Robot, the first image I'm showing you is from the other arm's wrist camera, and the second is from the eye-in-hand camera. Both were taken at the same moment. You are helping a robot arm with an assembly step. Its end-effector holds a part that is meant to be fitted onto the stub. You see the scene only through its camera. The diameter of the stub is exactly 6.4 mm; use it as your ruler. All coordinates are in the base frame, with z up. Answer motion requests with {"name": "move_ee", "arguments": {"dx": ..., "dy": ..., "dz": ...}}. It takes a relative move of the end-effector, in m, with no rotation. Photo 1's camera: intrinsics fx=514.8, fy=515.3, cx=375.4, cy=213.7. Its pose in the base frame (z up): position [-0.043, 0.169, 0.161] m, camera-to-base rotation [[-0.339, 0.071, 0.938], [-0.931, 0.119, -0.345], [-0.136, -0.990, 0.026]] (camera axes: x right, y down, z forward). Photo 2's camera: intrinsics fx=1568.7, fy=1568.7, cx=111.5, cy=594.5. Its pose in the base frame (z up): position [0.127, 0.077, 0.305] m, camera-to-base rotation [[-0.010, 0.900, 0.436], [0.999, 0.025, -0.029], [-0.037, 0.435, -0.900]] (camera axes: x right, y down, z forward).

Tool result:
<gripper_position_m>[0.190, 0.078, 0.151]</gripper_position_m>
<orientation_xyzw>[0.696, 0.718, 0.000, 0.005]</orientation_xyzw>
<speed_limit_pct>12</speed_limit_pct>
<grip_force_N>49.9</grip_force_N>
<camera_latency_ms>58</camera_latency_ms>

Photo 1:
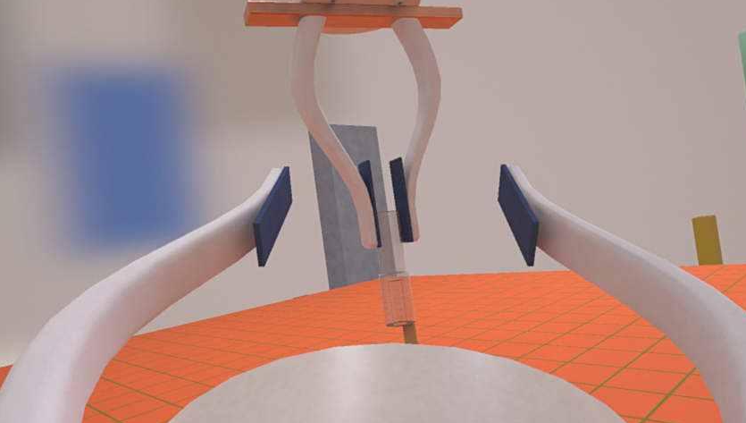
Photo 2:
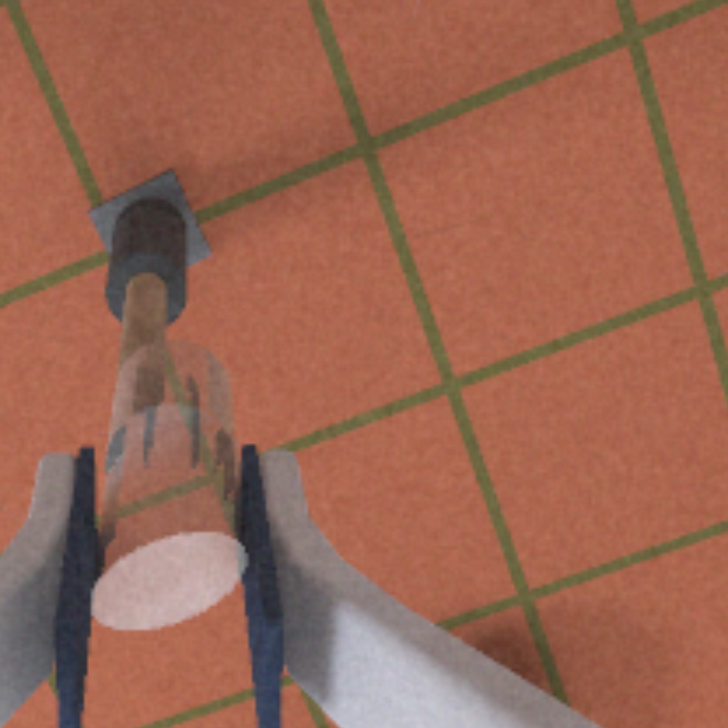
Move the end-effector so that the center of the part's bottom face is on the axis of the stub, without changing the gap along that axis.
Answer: {"name": "move_ee", "arguments": {"dx": 0.000, "dy": -0.004, "dz": 0.000}}
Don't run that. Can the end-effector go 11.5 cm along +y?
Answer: {"name": "move_ee", "arguments": {"dx": 0.000, "dy": 0.115, "dz": 0.000}}
